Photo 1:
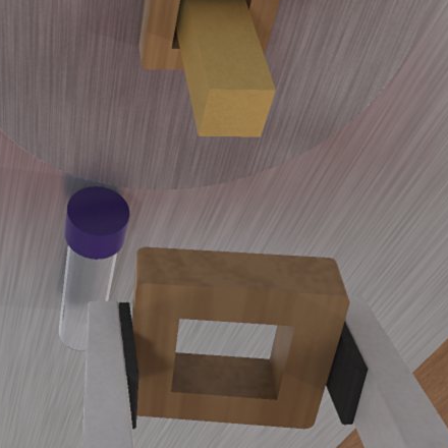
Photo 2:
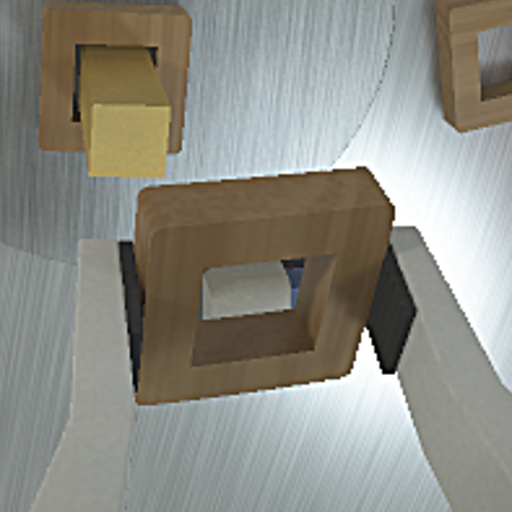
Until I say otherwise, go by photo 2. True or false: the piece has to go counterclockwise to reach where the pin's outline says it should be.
False.

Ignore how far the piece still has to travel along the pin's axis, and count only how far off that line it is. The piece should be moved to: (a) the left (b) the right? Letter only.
a

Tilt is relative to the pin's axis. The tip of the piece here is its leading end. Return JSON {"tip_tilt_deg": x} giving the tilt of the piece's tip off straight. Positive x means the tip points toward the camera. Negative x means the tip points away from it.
{"tip_tilt_deg": 14}

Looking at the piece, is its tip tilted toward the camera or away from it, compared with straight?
toward

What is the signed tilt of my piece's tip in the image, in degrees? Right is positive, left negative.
-2°
